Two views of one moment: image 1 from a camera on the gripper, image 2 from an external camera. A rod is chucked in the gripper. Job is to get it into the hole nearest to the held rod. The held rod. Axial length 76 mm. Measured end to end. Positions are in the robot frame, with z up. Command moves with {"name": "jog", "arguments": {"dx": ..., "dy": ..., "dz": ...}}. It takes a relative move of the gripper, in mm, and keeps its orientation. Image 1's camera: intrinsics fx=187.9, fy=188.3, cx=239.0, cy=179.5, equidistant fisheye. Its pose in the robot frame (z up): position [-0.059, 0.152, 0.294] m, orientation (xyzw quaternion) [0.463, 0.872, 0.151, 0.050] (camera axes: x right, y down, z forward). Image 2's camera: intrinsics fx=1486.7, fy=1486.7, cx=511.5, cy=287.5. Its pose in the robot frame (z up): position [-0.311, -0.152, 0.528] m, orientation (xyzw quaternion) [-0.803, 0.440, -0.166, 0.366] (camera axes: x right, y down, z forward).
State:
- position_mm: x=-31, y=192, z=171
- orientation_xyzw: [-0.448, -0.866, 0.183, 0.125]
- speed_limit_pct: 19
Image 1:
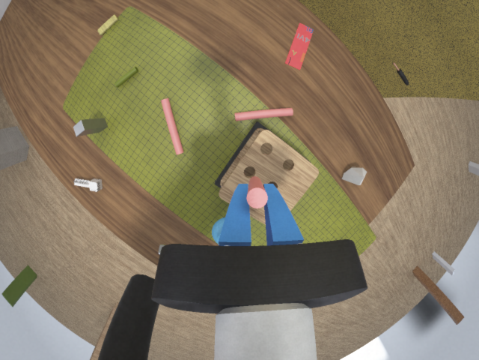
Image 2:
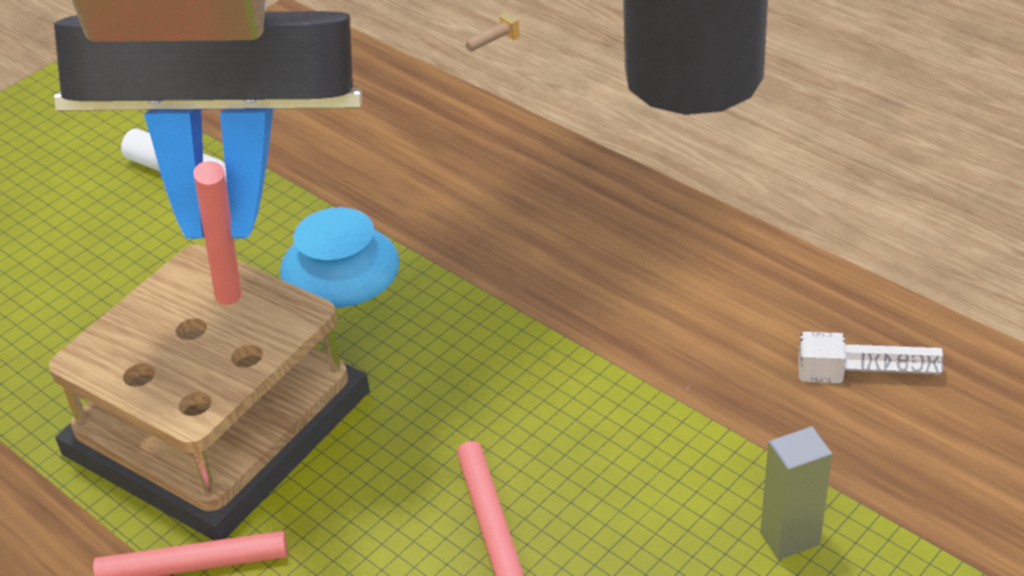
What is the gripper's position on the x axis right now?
-31
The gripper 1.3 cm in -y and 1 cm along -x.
{"name": "jog", "arguments": {"dx": -10, "dy": -13, "dz": 0}}
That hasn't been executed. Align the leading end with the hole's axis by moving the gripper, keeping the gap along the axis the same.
{"name": "jog", "arguments": {"dx": 1, "dy": -1, "dz": 0}}
